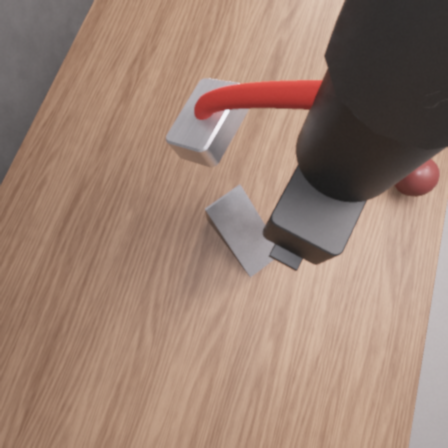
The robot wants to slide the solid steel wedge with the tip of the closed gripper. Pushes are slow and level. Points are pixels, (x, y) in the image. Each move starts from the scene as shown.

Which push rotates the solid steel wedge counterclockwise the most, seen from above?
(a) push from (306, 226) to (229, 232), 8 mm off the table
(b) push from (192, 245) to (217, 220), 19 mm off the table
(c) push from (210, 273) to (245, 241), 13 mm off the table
(c)

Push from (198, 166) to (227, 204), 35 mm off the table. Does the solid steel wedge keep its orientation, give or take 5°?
Yes.

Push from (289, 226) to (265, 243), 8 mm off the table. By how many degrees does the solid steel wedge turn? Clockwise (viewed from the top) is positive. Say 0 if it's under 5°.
21

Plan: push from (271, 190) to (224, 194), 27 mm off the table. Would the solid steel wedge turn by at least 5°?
Yes.

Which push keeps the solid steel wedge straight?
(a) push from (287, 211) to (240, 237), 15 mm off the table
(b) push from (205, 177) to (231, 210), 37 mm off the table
(b)
